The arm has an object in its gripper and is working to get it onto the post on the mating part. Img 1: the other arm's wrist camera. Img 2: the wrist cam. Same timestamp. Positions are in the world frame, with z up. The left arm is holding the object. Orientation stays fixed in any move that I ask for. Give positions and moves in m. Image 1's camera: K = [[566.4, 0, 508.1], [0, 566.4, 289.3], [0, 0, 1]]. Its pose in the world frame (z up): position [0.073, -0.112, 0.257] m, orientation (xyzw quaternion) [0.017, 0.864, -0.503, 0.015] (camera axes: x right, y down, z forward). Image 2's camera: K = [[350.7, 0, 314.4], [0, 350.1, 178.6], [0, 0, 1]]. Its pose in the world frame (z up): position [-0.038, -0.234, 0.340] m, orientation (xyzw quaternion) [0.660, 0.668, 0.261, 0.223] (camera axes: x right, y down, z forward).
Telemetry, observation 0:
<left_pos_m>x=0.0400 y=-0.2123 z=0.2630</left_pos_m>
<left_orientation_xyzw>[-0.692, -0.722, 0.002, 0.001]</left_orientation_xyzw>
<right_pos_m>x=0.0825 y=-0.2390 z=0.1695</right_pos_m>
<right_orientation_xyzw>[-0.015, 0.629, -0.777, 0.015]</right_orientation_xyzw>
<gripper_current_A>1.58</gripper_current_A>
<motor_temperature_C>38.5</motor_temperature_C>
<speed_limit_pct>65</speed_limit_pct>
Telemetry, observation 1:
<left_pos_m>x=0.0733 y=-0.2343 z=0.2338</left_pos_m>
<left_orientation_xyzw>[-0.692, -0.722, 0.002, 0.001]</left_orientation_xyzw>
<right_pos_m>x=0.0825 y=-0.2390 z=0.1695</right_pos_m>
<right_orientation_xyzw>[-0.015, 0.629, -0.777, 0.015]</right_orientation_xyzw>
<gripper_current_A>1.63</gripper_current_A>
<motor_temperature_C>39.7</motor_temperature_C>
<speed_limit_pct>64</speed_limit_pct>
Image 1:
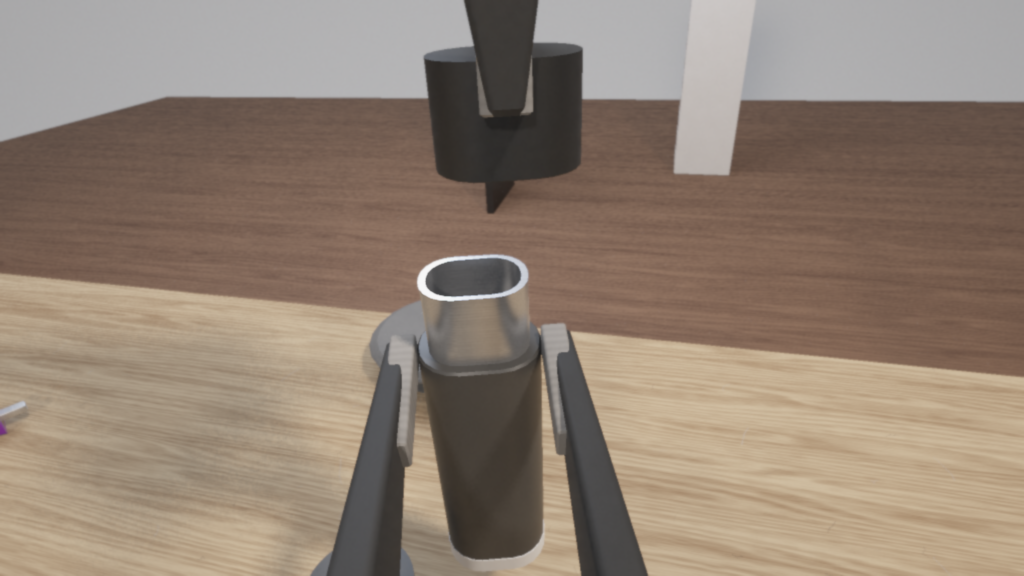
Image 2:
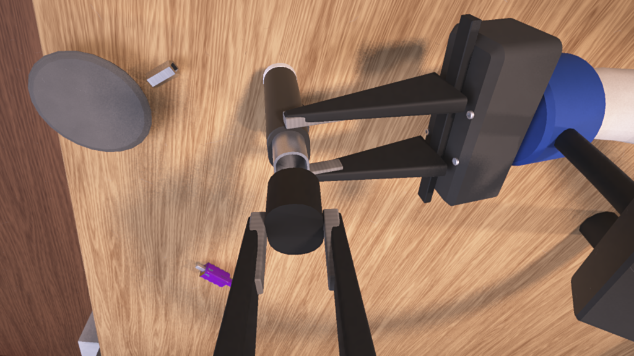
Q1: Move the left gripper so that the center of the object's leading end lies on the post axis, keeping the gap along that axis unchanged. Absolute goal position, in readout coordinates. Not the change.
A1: x=0.0832 y=-0.2334 z=0.2337

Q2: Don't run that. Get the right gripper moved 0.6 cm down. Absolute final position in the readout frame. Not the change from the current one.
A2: x=0.0825 y=-0.2390 z=0.1635
